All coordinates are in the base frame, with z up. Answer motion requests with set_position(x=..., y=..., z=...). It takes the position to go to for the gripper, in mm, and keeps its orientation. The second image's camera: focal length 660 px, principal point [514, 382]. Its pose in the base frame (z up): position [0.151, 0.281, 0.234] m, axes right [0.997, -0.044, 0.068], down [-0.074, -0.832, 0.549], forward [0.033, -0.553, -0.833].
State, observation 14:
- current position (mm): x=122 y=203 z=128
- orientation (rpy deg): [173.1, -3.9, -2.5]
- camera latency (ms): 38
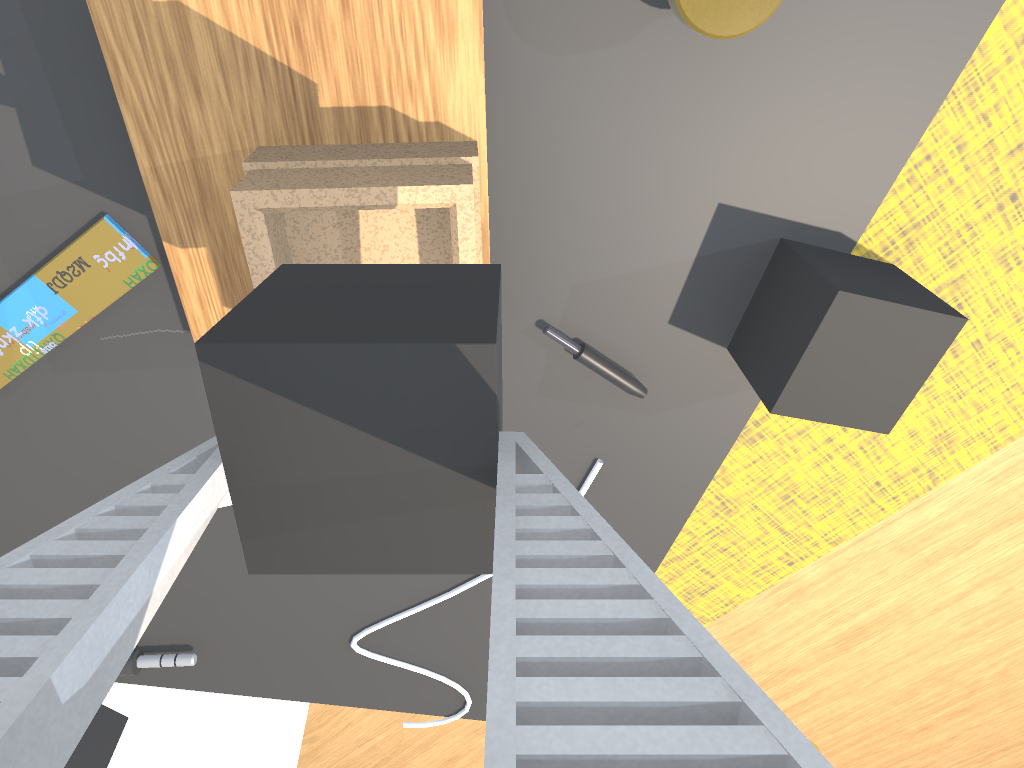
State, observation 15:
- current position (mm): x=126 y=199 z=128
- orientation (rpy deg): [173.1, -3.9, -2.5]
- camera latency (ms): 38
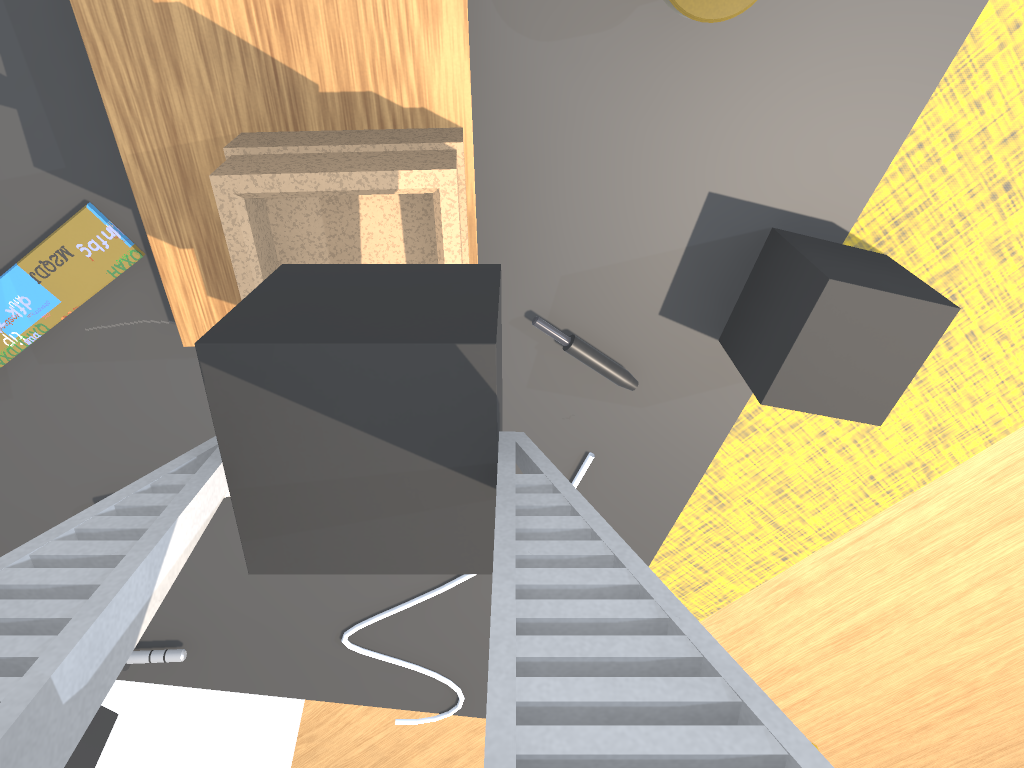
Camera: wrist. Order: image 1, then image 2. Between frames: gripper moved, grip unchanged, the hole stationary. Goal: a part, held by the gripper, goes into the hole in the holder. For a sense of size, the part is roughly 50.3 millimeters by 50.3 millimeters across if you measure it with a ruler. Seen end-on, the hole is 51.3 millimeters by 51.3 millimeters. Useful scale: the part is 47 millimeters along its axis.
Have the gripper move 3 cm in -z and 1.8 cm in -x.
set_position(x=108, y=199, z=98)

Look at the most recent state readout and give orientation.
[173.1, -3.9, -2.5]
